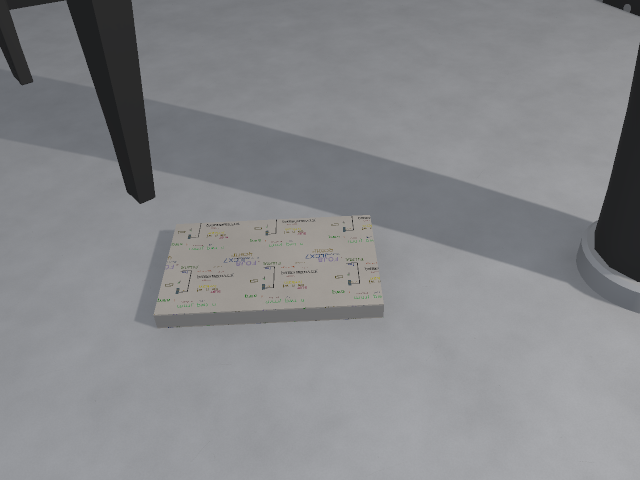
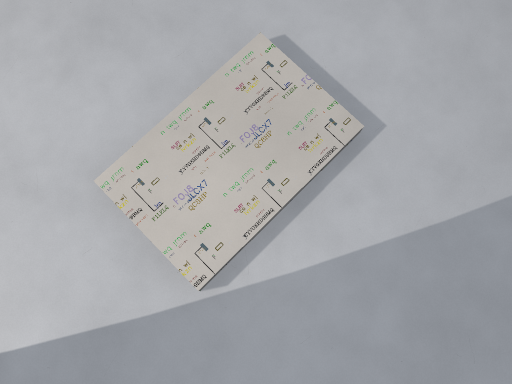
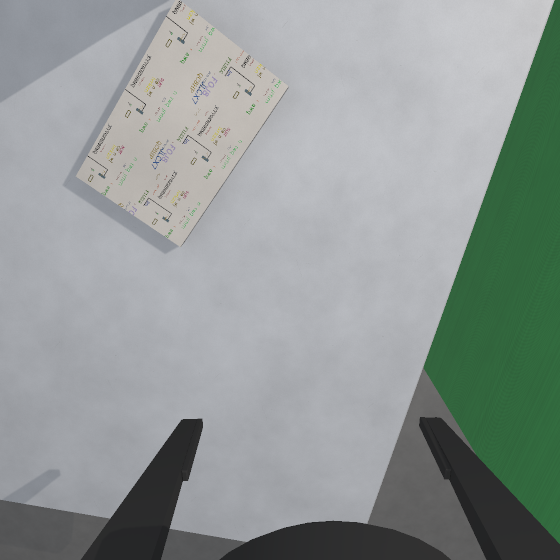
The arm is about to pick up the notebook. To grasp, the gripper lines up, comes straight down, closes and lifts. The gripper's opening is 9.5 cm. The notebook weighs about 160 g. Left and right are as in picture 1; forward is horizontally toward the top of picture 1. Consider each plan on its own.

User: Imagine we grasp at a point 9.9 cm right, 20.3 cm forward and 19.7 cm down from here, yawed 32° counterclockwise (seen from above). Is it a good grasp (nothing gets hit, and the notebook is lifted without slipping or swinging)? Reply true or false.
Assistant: false

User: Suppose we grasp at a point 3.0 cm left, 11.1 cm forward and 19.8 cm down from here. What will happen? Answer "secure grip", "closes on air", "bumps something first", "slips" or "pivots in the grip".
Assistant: slips
